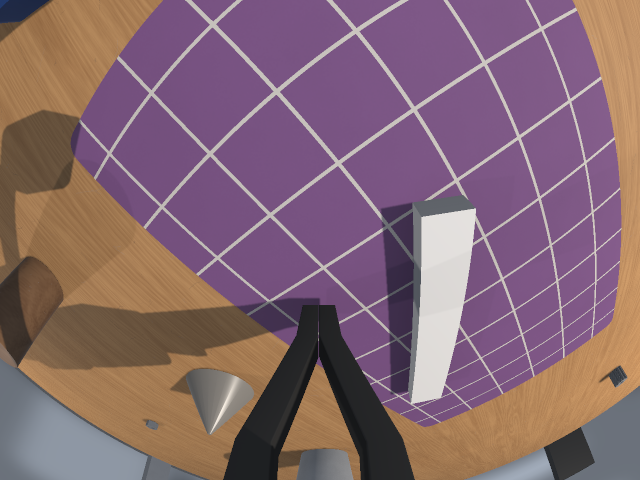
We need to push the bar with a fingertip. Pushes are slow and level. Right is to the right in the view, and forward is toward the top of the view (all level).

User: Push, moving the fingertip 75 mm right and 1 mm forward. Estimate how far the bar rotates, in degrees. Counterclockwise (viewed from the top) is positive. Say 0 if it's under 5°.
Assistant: -26

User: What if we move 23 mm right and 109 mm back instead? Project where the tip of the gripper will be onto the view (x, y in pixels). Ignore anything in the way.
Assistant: (349, 410)
